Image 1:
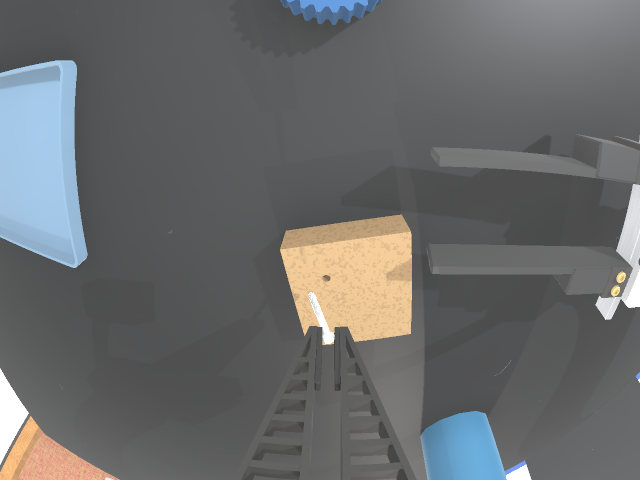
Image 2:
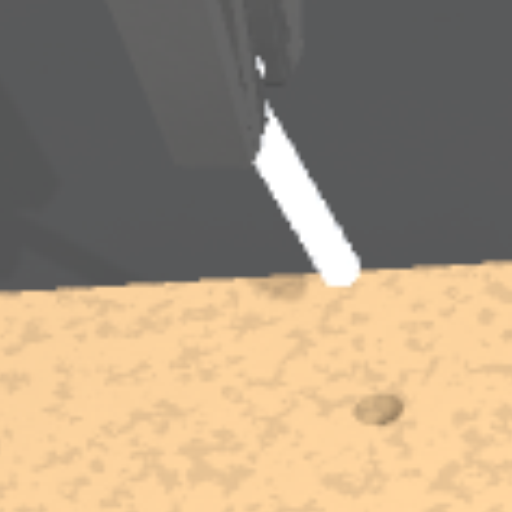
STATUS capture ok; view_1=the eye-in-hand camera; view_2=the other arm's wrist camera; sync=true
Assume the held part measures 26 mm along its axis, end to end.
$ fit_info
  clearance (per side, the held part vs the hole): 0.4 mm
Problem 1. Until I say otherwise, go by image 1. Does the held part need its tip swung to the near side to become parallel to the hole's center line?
no
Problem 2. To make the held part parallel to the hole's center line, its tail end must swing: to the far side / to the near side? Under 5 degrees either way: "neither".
near side
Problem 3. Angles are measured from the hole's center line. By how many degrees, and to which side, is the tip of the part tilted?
19° to the left
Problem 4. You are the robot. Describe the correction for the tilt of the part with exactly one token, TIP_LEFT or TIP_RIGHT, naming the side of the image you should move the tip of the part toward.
TIP_RIGHT
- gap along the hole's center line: 8 mm
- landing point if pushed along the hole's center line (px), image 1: [312, 283]
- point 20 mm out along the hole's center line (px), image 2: [343, 197]
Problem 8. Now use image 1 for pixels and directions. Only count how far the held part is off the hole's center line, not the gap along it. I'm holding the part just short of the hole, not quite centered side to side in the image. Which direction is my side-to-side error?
Leftward.
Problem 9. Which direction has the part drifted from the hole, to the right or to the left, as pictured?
It has drifted to the left.
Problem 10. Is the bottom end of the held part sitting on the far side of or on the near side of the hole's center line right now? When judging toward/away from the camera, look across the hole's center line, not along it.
far side
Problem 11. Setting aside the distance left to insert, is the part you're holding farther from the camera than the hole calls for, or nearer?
Farther
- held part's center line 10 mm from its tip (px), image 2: [297, 195]
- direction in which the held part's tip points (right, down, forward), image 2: [0.18, 0.50, 0.85]
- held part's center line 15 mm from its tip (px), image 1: [321, 319]
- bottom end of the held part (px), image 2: [341, 271]
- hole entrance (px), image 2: [378, 409]
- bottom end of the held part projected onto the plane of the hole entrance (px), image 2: [356, 354]
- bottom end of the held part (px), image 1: [311, 294]
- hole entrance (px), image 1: [326, 278]
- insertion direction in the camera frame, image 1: [0.03, -0.47, 0.88]
